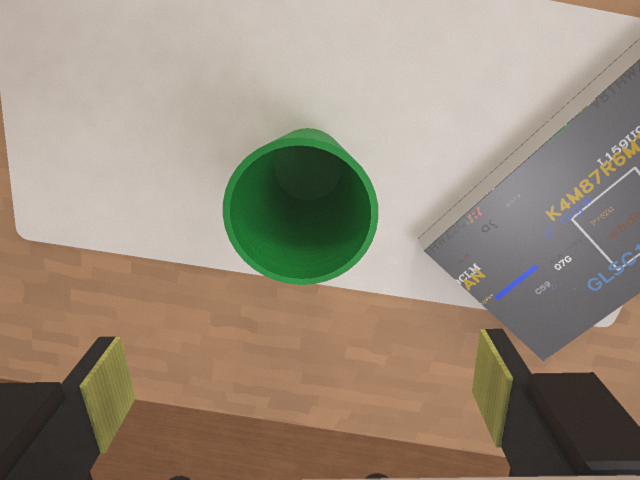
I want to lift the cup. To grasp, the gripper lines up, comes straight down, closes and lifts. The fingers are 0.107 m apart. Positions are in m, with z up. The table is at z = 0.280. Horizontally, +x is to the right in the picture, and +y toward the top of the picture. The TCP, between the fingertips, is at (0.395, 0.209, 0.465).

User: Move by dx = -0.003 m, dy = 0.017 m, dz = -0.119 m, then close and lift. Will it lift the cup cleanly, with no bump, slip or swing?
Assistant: Yes

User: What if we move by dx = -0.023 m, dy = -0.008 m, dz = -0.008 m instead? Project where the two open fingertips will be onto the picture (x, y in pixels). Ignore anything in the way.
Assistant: (74, 372) and (395, 366)

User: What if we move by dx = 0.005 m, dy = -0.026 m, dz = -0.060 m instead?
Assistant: (203, 326) and (436, 322)
